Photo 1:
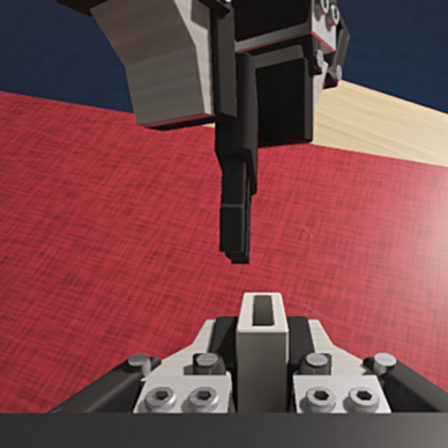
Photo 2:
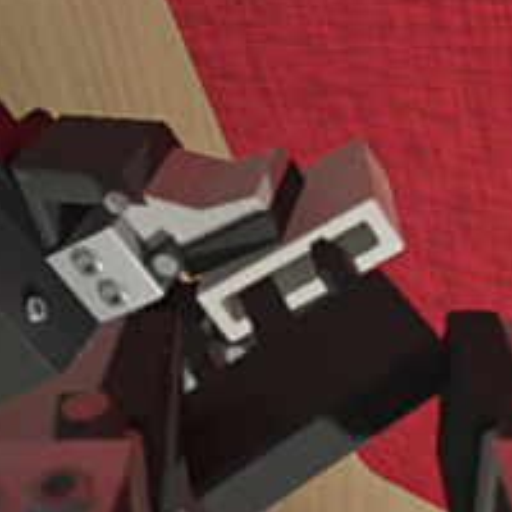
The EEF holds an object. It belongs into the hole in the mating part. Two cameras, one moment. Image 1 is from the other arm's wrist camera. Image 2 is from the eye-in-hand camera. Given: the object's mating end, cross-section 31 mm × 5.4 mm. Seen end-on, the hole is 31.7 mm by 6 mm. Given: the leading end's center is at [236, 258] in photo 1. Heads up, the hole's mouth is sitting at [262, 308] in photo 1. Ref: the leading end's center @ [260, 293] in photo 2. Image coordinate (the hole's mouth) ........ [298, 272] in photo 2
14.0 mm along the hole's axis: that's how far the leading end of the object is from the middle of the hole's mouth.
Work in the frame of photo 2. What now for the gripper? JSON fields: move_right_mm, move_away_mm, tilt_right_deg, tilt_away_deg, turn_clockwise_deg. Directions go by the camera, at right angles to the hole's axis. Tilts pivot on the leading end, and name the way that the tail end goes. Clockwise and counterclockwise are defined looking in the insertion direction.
{"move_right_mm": 6.5, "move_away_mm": 3.5, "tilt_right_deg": -13, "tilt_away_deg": 7, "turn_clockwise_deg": -2}
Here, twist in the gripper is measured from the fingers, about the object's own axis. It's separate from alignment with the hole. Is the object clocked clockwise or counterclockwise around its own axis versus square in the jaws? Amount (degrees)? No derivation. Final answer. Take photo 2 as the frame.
counterclockwise, 31 degrees
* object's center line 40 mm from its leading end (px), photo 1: [240, 107]
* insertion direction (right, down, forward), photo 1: [0.00, 0.98, 0.19]
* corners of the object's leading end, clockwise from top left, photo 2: [179, 329], [322, 234], [338, 258], [198, 352]
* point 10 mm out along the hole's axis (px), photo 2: [298, 301]
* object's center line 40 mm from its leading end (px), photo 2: [321, 420]
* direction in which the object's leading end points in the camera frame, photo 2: [-0.24, -0.32, 0.92]
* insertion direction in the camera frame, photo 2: [-0.01, -0.44, 0.90]
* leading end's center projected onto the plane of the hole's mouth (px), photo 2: [263, 254]
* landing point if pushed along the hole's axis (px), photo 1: [237, 311]
